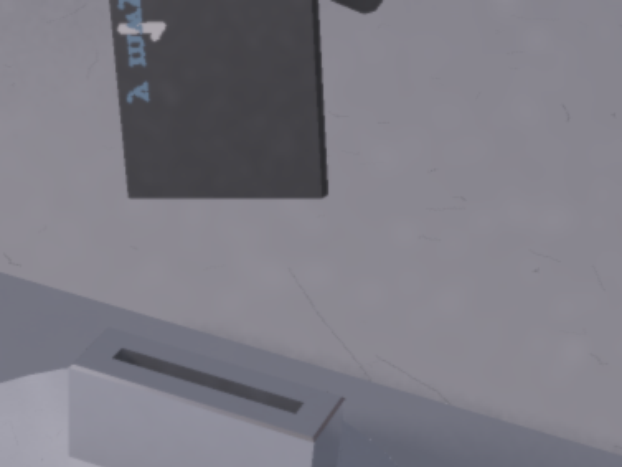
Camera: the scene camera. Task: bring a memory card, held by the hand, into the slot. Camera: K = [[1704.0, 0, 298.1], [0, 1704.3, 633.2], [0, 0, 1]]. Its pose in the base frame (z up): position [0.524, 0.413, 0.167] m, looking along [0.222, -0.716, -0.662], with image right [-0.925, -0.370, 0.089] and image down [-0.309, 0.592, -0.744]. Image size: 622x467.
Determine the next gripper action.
Swing the memory card's upper end 8 deg right and 19 deg toward the camera, pivoting on its bottom. Shift the memory card 0.9 mm left. Then slide it straight in.
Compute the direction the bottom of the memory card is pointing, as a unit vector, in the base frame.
[-0.25, 0.25, -0.94]
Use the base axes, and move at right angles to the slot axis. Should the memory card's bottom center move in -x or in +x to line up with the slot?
+x
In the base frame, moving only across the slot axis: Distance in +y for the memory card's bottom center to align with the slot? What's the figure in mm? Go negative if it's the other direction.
0.5
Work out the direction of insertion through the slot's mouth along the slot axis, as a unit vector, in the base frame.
[0.00, 0.00, -1.00]
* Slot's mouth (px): (207, 380)
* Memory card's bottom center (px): (226, 197)
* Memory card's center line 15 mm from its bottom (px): (216, 59)
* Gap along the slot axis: 24.5 mm
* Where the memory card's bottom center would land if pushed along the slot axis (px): (214, 380)
